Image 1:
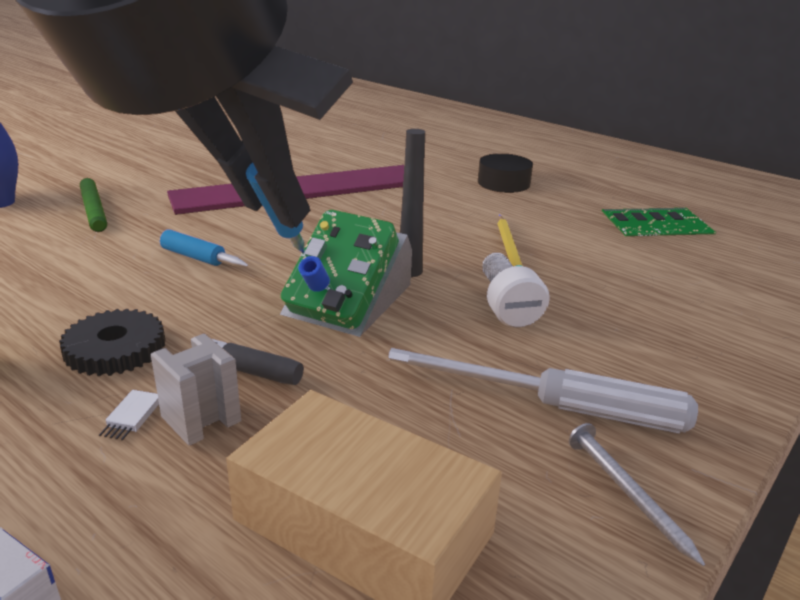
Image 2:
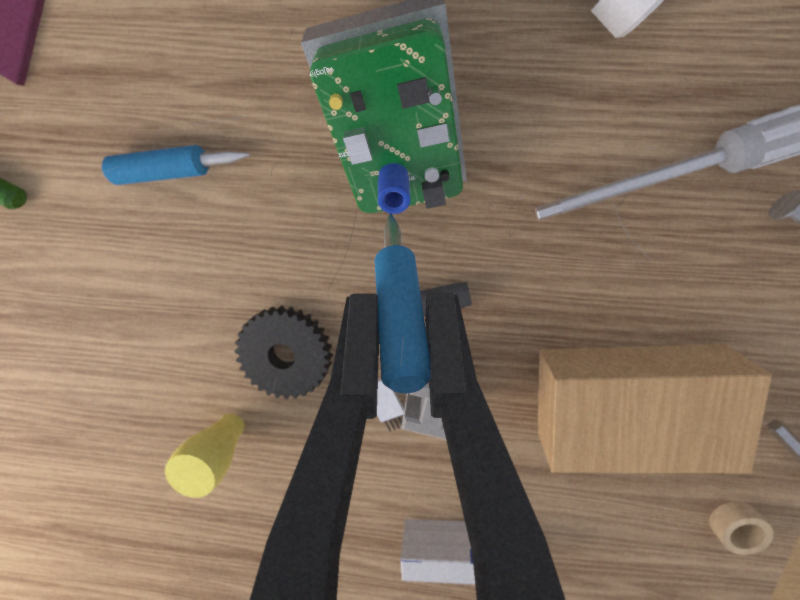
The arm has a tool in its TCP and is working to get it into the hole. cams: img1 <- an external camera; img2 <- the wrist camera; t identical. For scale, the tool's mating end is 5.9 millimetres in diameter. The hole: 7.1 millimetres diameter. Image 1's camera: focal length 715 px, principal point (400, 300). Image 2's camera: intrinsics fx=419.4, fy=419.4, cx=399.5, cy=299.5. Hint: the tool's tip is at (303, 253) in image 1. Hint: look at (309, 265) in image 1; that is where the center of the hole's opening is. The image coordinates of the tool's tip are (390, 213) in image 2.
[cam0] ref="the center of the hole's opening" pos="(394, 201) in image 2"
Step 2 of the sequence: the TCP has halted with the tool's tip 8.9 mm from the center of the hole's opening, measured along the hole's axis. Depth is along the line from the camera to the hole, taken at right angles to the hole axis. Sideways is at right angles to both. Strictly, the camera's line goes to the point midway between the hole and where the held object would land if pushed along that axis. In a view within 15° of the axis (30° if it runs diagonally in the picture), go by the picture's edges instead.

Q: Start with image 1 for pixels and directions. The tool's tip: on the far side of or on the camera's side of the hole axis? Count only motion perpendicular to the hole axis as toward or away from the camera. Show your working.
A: Image 1: tip at (303, 253), hole at (309, 265)
Image 2: tip at (390, 213), hole at (394, 201)
Let g be the gap along the axis, d the offset away from image 1's camera, and s the offset to the right in image 1
s ≈ 0.4 mm
In image 1 it looks 6.9 mm out along the axis: 0.62 g + 0.79 d = 6.9
In image 2 it looks 4.3 mm out along the axis: 0.59 g - 0.38 d - 0.72 s = 4.3
Solving: g = 8.9 mm, d = 1.7 mm
Answer: far side

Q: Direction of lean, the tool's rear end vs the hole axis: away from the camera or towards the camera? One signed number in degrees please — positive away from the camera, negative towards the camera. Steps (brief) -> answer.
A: Tip at (303, 253)
10 mm back along its center line: (298, 242)
If it were straight, that would be at (297, 241)
The difference has a component of 0.9 px towards the camera
At about 1.57 px/mm, that's 0.9 / 1.57 = 0.6 mm
Its rear end leans asin(0.6 / 10) = 3° that way, so its tip points away from the camera
Answer: -3

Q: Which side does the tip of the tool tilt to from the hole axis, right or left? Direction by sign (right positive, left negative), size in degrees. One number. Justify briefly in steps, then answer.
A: Tip at (303, 253)
10 mm back along its center line: (298, 242)
If it were straight, that would be at (297, 241)
The difference has a component of 0.4 px right
At about 2.05 px/mm, that's 0.4 / 2.05 = 0.2 mm
Its rear end leans asin(0.2 / 10) = 1° that way, so its tip points left
Answer: -1
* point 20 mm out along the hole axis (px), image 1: (297, 243)
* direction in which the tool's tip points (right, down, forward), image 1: [0.16, 0.47, 0.87]
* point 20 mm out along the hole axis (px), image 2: (394, 236)
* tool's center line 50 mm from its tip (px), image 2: (401, 327)
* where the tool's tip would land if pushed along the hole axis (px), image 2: (390, 198)
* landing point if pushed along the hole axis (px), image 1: (308, 262)
